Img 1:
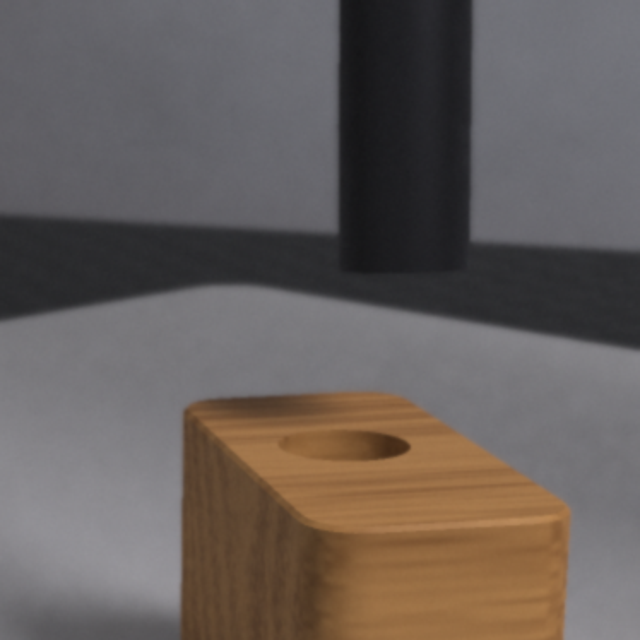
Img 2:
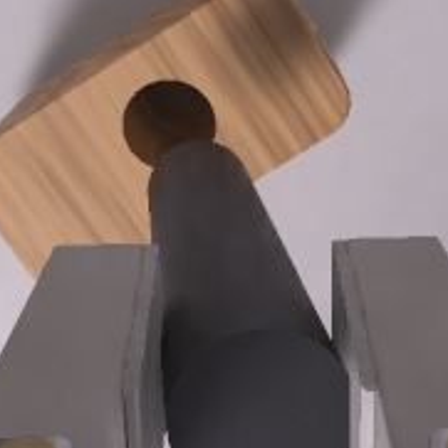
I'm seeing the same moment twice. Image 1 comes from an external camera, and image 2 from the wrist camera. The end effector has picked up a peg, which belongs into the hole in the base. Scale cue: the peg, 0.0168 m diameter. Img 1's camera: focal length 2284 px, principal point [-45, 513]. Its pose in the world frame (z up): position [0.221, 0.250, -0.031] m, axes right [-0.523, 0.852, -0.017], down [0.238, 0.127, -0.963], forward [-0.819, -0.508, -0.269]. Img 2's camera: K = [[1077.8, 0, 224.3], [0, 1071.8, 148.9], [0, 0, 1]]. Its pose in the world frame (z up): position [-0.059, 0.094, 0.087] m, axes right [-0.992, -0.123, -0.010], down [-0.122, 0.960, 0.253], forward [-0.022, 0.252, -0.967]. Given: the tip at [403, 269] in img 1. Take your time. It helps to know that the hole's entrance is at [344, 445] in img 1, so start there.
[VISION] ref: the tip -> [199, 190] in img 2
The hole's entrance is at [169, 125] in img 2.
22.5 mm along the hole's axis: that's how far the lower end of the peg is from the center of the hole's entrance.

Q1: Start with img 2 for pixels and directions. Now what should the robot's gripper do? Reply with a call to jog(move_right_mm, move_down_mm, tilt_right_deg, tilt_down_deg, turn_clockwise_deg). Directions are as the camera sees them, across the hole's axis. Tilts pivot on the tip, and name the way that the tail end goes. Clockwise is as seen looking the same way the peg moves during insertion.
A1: jog(-6.2, -5.5, -6, 3, 0)
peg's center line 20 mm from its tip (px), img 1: [404, 113]
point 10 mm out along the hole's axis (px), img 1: [346, 370]
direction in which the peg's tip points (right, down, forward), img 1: [0.02, 0.99, 0.16]
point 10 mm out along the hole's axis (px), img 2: [165, 139]
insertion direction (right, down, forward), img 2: [0.01, -0.25, 0.97]
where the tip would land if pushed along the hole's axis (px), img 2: [203, 155]
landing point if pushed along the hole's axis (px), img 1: [397, 438]
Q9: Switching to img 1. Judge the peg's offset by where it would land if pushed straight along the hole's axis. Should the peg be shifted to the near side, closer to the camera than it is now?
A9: Yes
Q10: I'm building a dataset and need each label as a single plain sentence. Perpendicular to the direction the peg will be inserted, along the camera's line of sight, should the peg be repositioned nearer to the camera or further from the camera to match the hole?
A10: It should be repositioned nearer to the camera.
